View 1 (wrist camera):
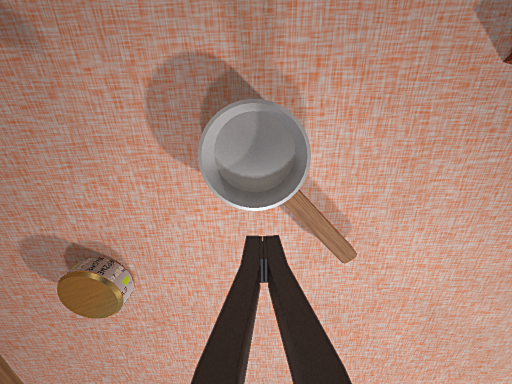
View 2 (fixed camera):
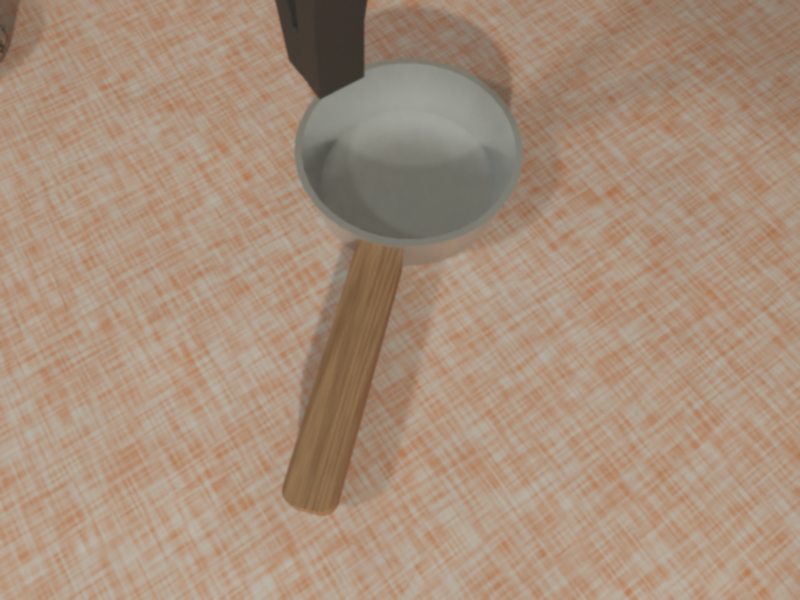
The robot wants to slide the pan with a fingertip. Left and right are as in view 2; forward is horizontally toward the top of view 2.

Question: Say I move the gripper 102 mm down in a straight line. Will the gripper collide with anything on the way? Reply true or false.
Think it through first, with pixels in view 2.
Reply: Path of the gripper's tip: [326, 67] to [345, 215]
Height above the table: 114 mm to 12 mm
After 82 mm, a finger hits the pan at [330, 209].
Answer: true
